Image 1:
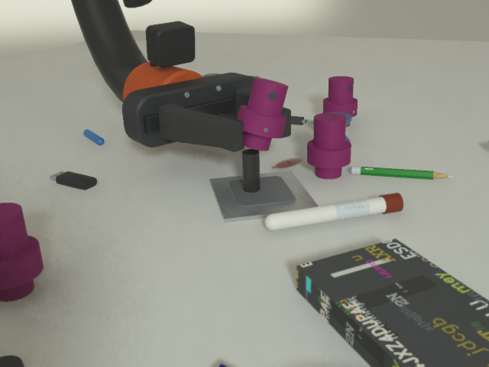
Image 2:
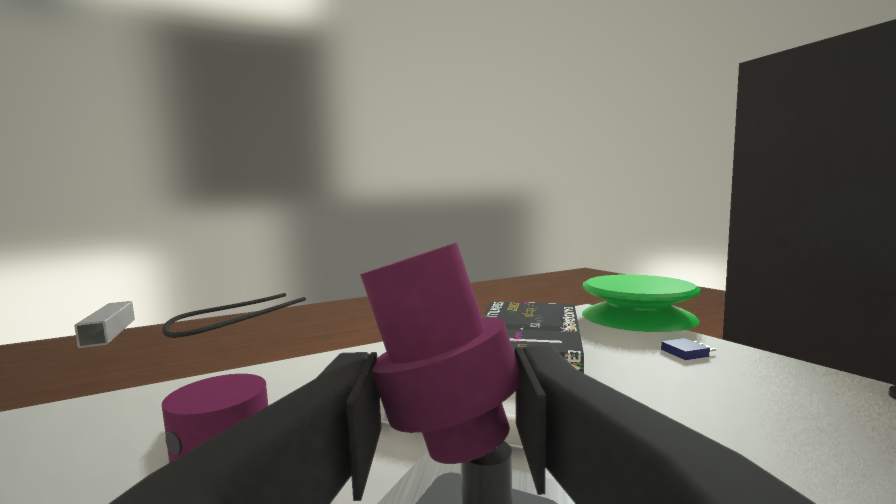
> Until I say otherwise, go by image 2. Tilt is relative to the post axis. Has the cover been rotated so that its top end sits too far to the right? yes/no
no
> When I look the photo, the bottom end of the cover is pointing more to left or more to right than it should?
right
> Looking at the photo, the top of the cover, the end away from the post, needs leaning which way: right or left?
right
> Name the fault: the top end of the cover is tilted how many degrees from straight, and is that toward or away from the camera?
4 degrees away from the camera
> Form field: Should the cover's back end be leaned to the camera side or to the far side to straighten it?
The back end should be leaned 4° to the camera side.
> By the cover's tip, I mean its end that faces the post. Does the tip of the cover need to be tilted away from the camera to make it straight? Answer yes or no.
yes
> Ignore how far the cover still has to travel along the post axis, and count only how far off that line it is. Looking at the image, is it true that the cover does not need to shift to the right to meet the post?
No
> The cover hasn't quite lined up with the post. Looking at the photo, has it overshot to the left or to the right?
It has overshot to the left.
